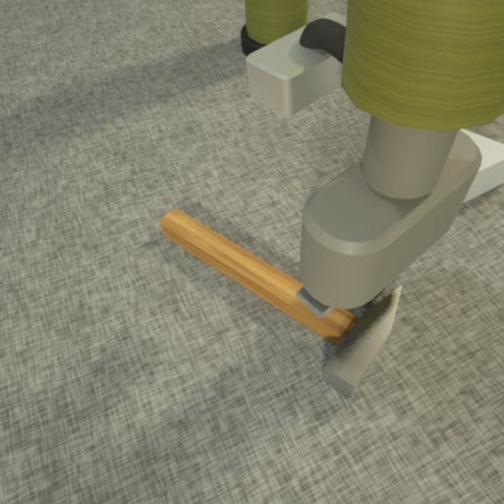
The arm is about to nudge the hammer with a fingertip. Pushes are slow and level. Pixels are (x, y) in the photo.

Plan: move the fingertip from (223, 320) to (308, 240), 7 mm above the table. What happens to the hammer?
It slides, and turns clockwise by about 45° (seen from above).
